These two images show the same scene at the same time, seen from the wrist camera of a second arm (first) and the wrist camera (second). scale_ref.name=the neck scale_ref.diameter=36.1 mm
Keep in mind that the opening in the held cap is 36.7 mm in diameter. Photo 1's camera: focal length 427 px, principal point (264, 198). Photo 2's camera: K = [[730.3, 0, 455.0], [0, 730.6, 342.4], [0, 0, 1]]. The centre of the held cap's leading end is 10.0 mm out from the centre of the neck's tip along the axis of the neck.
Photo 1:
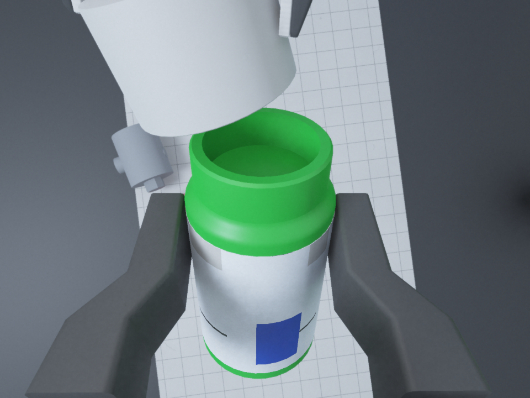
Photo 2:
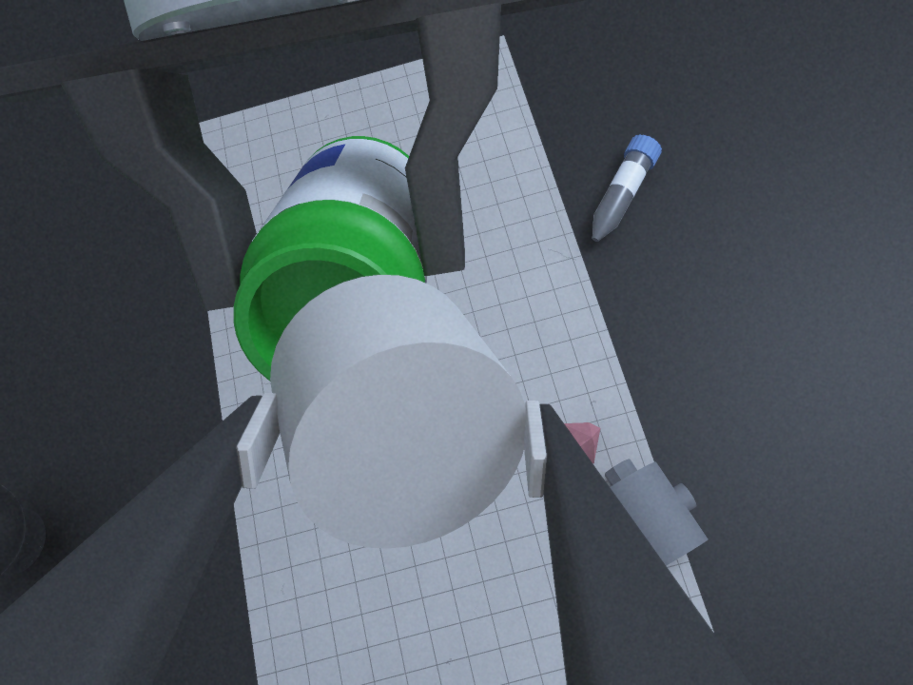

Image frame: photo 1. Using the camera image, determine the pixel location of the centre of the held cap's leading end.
(217, 92)
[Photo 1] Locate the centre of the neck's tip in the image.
(261, 140)
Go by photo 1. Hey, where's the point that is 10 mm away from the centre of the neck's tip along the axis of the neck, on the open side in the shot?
(261, 104)
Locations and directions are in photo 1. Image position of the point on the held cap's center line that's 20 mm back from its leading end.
(184, 8)
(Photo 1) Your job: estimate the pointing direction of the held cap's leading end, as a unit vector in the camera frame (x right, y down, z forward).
[0.29, 0.76, 0.58]
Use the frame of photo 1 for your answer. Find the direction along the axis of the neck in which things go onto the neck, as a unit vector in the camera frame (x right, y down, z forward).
[-0.02, 0.76, 0.65]
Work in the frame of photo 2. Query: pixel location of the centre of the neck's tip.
(321, 327)
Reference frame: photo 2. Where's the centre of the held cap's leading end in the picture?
(375, 370)
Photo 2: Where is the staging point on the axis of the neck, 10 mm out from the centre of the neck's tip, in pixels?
(313, 351)
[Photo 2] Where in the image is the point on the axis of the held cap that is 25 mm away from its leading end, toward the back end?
(409, 442)
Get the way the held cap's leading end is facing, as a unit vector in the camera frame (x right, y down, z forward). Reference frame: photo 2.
[-0.31, -0.45, 0.84]
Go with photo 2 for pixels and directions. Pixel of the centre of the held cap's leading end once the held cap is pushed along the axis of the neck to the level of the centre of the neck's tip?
(380, 345)
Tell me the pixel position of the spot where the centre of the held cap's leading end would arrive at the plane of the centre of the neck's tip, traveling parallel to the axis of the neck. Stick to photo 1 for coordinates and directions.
(219, 127)
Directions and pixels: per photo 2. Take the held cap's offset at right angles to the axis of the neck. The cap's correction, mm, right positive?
-12.5 mm
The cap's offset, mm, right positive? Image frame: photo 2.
12.5 mm
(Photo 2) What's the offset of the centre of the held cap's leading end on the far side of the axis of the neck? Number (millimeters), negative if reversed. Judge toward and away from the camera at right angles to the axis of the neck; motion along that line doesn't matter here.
0.7
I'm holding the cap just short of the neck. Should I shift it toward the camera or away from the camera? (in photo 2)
I should shift it toward the camera.
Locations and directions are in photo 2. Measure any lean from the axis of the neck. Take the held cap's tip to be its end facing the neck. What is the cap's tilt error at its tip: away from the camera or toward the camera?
The tip is off by 5° away from the camera.
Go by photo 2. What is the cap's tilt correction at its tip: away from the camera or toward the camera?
The tip needs 5° toward the camera.
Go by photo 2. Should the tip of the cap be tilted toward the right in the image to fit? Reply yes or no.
yes
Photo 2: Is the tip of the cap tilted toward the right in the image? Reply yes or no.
no
